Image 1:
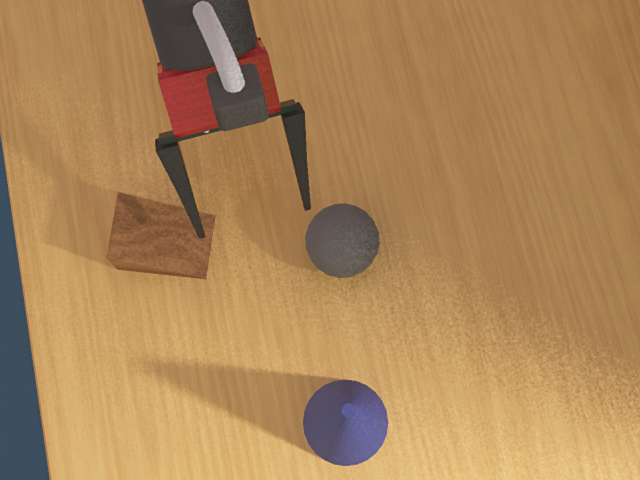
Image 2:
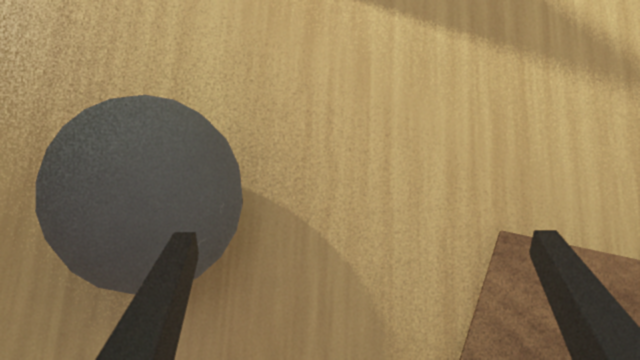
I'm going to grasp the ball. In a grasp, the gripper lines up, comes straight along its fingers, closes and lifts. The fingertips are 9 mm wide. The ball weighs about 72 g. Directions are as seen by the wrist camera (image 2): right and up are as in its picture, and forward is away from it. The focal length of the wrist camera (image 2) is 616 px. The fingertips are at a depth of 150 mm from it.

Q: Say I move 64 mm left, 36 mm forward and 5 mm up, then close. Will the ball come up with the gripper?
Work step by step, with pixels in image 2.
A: Open fingertips: (10, 215) and (279, 213)
Their height above the table: 34 mm
Way in: clear.
The fingers overlap it by 22 mm from their tips.
Width at the pads: 58 mm
Once gripped, the pads press on it about 20° from head-on.
Weight: about 72 g
Center of mass: (143, 194)
The pads can hold that.
Answer: Yes.
